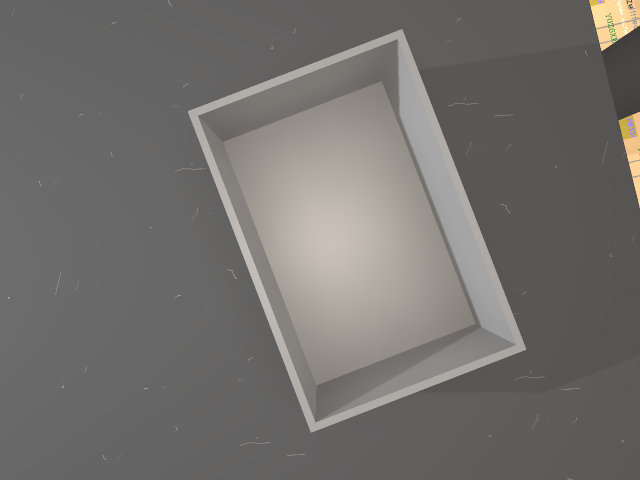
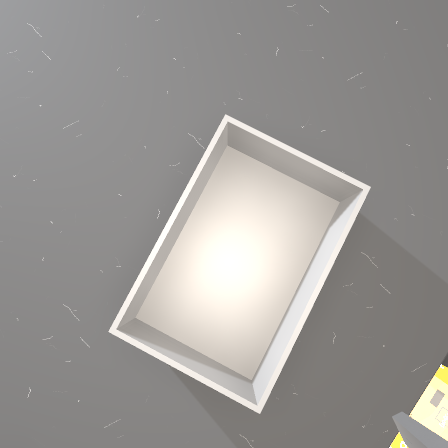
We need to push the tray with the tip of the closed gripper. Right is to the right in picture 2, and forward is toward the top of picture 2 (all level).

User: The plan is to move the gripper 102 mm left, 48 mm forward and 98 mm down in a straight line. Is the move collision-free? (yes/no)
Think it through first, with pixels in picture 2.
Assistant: Path of the gripper's tip: [402, 426] to [210, 308]
Height above the table: 123 mm to 25 mm
Nothing is in the way.
Answer: yes
